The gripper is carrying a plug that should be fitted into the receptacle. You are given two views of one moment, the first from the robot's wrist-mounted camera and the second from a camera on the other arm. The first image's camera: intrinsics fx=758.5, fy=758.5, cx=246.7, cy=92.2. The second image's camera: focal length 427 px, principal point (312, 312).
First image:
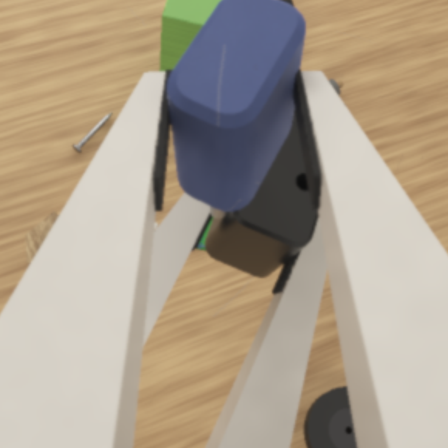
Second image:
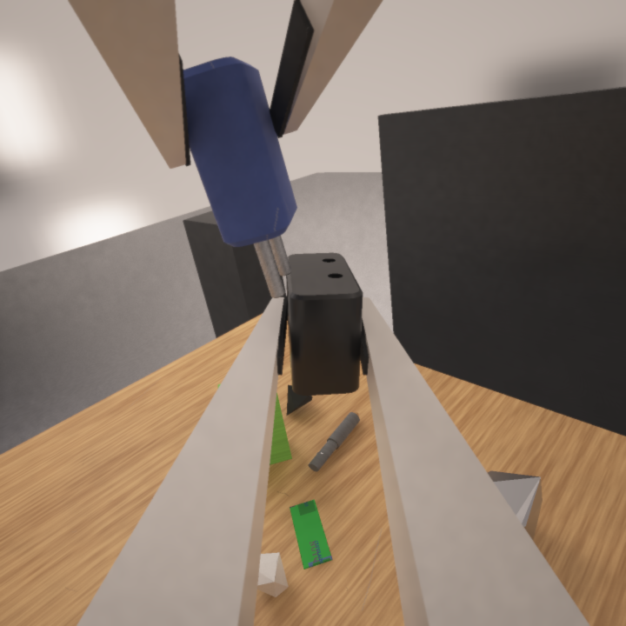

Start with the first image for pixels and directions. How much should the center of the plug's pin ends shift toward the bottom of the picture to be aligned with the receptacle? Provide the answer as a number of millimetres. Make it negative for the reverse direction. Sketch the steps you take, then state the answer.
Tip at (234, 183), receptacle at (313, 153)
Gap along the axis ≈ 0.9 mm
Pushed straight in, it lands at (233, 184)
Its miss has a component of 38.7 px toward the bottom of the picture
Scale that way ≈ 3.31 px/mm
Offset = 38.7 / 3.31 = 11.7 mm
=> -11.7

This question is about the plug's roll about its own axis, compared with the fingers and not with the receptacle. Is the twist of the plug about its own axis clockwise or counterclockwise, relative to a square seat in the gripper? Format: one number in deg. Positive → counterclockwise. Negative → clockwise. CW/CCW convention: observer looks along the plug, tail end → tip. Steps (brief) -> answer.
Across its tip, its midline runs from (228, 179) to (241, 186)
Square in the fingers, that would run from (227, 183) to (242, 183)
So it's rolled about 28° clockwise
=> -28

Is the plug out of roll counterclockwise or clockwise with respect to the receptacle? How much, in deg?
clockwise, 9°

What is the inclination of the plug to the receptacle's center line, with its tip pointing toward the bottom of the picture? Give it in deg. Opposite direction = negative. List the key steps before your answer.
Tip at (234, 183)
50 mm back along its center line: (237, 84)
If it were straight, that would be at (292, 104)
The difference has a component of 16.9 px toward the top of the picture
At about 4.09 px/mm, that's 16.9 / 4.09 = 4.1 mm
Its tail end leans asin(4.1 / 50) = 5° that way, so its tip points toward the bottom of the picture
=> 5

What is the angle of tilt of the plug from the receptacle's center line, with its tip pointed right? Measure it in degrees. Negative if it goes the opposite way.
14

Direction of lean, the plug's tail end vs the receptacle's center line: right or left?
left
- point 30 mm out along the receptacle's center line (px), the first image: (353, 109)
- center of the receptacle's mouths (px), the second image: (331, 267)
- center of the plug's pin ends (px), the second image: (282, 284)
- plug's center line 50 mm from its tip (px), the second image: (230, 122)
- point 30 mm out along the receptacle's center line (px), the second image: (332, 183)
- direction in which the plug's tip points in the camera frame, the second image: [0.26, 0.88, 0.40]
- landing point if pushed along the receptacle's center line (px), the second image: (282, 286)

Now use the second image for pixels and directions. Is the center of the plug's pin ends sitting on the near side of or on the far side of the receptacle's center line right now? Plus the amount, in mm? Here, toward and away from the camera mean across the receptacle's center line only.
near side, 20.0 mm

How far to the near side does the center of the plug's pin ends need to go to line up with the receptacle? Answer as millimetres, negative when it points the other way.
-20.0

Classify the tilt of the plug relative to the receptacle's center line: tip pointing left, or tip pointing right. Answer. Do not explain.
right
